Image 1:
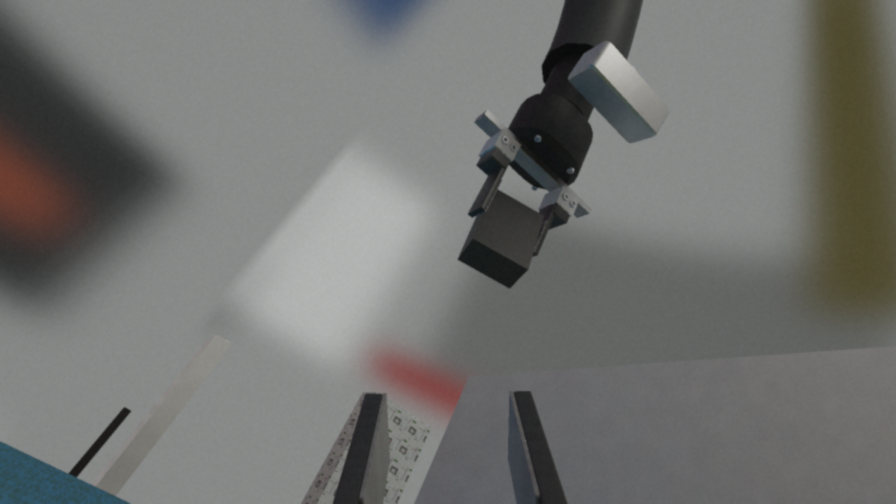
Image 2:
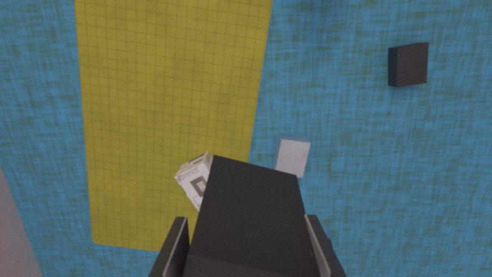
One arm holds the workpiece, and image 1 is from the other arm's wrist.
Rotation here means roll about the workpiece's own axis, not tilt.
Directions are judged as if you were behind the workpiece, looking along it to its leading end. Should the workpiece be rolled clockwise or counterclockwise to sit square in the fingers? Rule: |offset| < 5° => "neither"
Counterclockwise
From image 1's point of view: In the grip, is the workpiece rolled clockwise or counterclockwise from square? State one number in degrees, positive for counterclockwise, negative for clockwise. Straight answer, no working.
16
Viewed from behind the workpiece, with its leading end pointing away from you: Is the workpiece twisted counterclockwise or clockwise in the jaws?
Clockwise
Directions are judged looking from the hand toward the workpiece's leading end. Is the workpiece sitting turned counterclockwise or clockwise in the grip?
Clockwise
